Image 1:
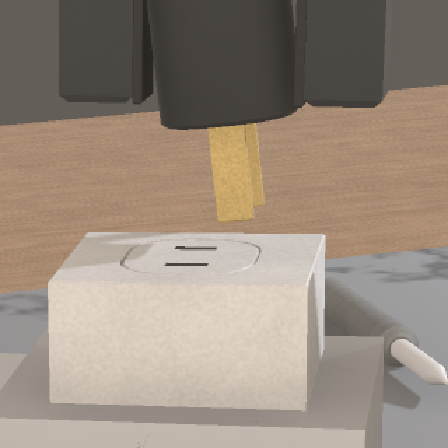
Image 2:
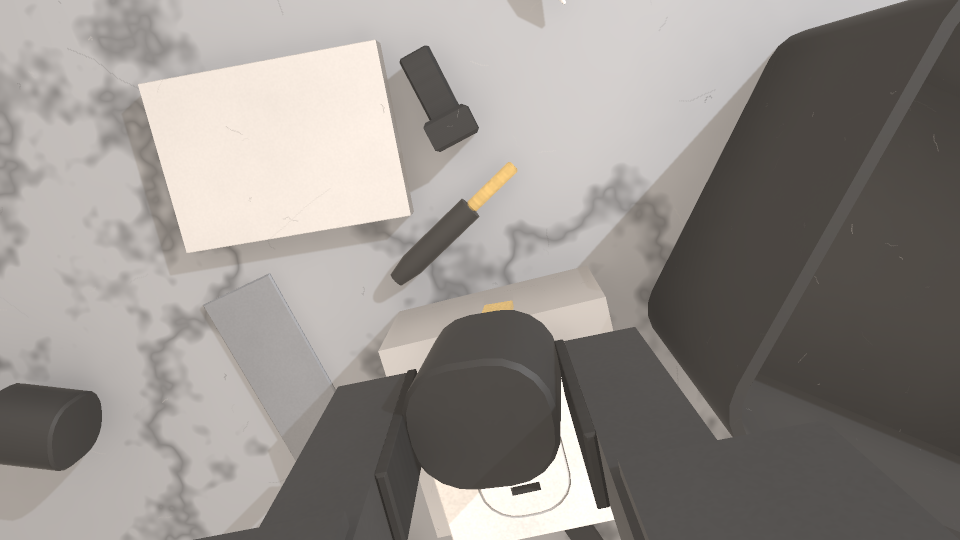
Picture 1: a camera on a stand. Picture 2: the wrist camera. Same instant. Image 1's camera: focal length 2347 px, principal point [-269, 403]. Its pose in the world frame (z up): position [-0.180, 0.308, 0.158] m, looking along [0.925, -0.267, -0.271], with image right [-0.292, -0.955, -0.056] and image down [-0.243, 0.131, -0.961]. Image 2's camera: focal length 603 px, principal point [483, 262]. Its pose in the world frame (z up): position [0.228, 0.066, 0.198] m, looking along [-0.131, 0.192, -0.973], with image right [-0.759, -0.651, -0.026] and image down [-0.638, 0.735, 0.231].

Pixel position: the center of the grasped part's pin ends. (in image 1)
[241, 214]
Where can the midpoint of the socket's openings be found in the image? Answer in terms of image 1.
[191, 256]
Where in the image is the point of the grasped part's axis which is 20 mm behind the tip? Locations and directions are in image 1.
[230, 105]
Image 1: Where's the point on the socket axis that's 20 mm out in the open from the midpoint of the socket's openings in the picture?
[190, 139]
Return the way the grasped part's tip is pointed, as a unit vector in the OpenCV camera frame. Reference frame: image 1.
[0.15, 0.96, 0.23]
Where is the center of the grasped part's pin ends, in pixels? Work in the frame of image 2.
[505, 331]
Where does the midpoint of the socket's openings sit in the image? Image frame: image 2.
[519, 465]
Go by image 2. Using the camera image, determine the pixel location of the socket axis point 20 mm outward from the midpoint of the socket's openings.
[522, 520]
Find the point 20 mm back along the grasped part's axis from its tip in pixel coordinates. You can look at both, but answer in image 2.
[495, 369]
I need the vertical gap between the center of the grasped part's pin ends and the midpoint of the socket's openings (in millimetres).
0.5 mm
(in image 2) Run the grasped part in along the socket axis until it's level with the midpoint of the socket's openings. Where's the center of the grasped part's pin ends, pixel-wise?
[505, 331]
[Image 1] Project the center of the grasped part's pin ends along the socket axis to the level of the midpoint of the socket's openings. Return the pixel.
[241, 216]
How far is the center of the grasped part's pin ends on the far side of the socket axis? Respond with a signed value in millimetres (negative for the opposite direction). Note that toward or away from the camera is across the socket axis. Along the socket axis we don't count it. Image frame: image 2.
-33.8
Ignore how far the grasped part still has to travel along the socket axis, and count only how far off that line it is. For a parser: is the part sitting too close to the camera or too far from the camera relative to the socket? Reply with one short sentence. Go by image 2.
It is too close to the camera.
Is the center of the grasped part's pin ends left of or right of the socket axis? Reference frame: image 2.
Left
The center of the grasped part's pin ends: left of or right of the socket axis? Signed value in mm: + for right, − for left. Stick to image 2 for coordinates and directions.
-1.9
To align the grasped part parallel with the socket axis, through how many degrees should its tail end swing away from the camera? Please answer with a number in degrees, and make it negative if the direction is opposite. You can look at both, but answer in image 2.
-1
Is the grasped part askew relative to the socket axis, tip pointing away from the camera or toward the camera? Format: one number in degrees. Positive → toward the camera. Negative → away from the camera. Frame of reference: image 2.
1
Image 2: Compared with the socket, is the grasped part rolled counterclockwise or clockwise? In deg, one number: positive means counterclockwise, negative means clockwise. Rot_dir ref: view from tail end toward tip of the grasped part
-2
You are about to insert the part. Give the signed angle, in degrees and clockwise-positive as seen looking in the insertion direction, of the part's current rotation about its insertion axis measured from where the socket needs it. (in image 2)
+2°
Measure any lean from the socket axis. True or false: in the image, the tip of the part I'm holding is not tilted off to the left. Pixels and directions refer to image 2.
True
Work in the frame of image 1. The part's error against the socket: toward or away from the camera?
Away
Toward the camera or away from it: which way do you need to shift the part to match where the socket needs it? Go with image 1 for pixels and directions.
Toward
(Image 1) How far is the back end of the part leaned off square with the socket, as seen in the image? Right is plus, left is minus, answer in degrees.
-6°
